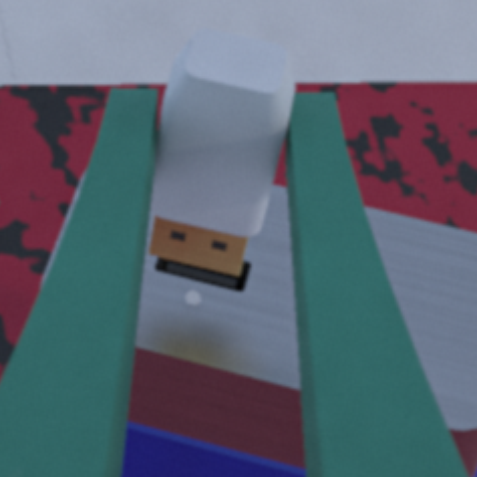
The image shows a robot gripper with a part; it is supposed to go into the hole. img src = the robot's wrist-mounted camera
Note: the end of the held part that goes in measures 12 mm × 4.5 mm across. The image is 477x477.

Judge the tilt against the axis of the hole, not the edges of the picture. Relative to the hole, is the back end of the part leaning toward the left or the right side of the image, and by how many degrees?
Toward the right side, 4 degrees
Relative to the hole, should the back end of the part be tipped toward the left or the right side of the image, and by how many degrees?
Toward the left side, 4 degrees
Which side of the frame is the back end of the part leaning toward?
Right
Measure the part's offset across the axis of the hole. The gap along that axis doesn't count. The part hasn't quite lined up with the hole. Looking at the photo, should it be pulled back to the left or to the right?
It should be pulled back to the right.
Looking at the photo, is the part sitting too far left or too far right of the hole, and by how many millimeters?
Too far left, 1.0 mm
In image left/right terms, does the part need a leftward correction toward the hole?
No
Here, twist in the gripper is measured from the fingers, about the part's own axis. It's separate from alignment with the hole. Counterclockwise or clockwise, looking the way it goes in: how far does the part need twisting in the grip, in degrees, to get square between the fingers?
counterclockwise, 9 degrees
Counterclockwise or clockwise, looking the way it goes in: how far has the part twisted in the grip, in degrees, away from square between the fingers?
clockwise, 9 degrees
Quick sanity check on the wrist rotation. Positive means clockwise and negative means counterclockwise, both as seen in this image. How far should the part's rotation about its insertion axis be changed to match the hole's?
4°
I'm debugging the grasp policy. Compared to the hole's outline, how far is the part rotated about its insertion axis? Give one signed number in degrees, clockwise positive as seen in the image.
-4°
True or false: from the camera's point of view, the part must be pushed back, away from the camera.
True
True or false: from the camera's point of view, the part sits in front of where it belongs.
True
